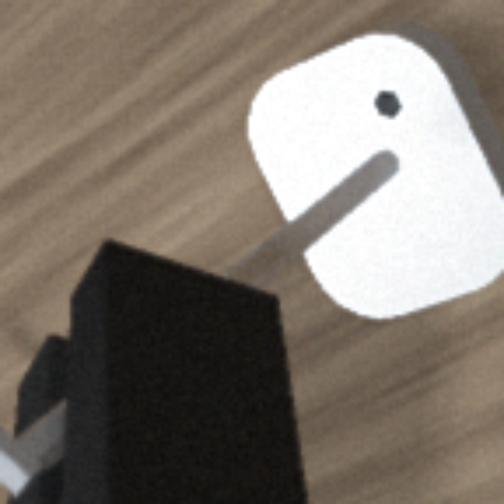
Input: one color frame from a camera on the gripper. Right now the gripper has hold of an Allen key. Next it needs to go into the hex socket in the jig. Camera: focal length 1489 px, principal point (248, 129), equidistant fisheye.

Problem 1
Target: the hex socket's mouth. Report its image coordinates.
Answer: (387, 104)
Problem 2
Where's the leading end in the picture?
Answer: (388, 161)
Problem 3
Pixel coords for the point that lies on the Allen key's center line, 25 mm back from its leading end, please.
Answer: (283, 248)
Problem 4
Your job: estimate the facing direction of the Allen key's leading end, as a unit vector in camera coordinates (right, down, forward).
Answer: [0.53, -0.36, 0.77]
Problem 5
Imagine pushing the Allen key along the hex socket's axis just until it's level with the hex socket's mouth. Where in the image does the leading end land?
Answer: (415, 139)
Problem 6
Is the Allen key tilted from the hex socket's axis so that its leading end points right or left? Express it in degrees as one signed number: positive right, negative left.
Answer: 4
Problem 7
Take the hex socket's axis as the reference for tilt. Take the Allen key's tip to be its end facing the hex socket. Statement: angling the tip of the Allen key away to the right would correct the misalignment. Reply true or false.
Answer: false
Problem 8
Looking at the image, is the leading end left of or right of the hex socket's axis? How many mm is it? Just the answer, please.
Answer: 3.9 mm right
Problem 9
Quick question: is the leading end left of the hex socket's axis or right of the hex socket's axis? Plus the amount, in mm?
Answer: 3.9 mm right
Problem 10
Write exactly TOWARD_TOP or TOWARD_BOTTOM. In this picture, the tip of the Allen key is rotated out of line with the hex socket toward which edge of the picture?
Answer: TOWARD_TOP
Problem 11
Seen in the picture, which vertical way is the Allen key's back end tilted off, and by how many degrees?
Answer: Down, 4°
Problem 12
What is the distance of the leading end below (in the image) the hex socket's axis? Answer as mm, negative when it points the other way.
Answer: 4.0
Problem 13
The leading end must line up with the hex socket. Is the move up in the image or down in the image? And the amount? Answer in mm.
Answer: 4.0 mm up
